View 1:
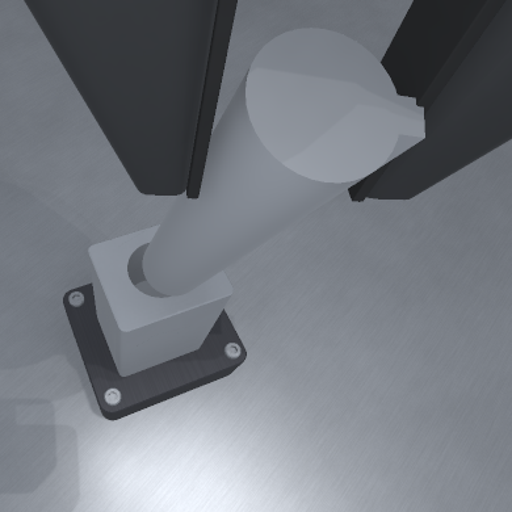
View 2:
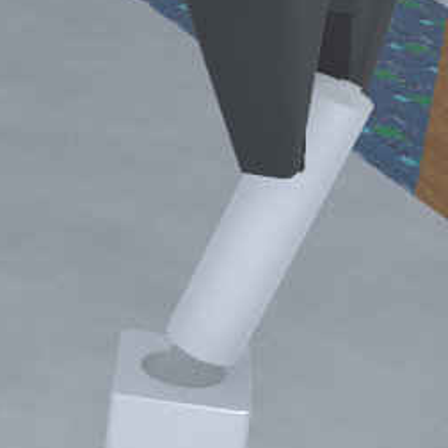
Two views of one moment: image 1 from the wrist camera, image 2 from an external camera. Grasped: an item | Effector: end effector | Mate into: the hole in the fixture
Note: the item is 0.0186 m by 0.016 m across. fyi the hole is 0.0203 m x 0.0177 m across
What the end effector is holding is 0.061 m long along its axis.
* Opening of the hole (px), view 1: x=159, y=268
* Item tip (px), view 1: x=173, y=265
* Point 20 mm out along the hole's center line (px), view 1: x=168, y=222
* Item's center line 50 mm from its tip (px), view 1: x=269, y=162
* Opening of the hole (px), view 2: x=183, y=368
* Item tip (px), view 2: x=202, y=343
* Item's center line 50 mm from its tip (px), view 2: x=309, y=137
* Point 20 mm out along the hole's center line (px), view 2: x=195, y=281
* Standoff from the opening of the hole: 6 mm
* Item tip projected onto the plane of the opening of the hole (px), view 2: x=198, y=367
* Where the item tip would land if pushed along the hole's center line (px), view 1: x=170, y=276

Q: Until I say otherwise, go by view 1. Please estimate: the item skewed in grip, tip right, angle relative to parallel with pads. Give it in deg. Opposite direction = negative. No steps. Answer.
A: -8.4

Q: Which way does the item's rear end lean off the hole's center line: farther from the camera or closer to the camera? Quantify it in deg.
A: Closer, 14.9°

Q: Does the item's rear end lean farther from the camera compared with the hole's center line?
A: No

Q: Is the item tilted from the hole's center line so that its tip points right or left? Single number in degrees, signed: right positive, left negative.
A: -9.3

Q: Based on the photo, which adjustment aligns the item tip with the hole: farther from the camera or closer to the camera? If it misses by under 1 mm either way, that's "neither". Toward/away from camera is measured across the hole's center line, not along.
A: Farther

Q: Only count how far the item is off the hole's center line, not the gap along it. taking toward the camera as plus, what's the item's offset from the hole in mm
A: +2 mm

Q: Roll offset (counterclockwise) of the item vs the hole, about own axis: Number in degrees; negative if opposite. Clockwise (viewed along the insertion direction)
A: -23.4

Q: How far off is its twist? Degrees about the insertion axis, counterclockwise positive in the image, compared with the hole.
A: -23.4

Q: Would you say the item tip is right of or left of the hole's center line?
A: Right

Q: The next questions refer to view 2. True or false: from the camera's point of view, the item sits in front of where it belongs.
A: False

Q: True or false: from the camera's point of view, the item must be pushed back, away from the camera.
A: False
